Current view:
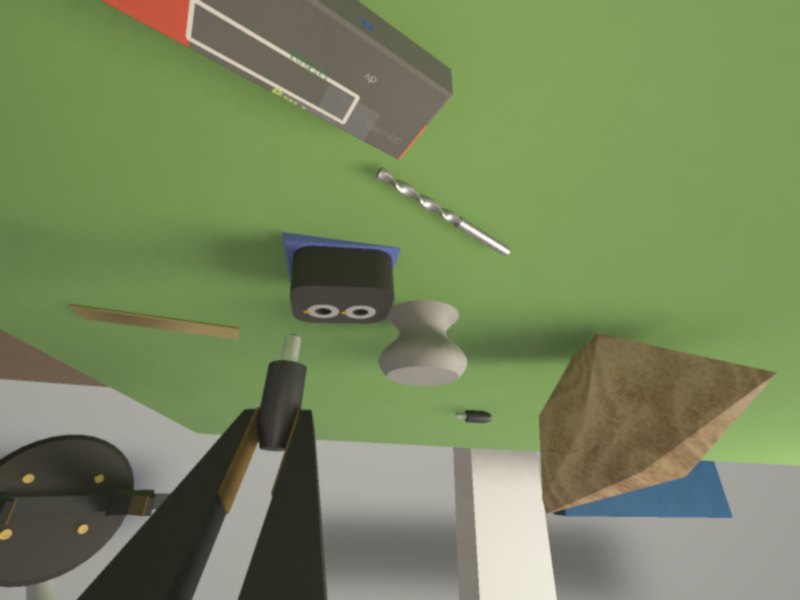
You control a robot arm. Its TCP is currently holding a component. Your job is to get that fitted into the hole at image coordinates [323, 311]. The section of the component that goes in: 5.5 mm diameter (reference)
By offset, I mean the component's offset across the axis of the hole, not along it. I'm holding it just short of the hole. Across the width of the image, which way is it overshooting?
To the left.

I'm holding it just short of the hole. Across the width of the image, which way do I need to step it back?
To the right.

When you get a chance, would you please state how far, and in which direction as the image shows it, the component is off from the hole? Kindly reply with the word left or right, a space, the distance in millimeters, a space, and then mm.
left 10 mm

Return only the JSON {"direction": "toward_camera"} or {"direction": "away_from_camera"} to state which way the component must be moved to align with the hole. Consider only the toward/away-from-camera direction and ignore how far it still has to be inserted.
{"direction": "toward_camera"}

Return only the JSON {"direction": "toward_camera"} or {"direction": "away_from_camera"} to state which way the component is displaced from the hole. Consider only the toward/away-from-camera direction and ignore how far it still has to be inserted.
{"direction": "away_from_camera"}

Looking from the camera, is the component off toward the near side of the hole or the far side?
Far side

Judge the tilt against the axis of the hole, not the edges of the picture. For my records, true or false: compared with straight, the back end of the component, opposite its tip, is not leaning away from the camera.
True

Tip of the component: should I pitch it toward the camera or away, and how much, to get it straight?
Toward, 3°

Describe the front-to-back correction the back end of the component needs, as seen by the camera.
Leaning away from the camera

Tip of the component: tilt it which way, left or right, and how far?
5° to the left
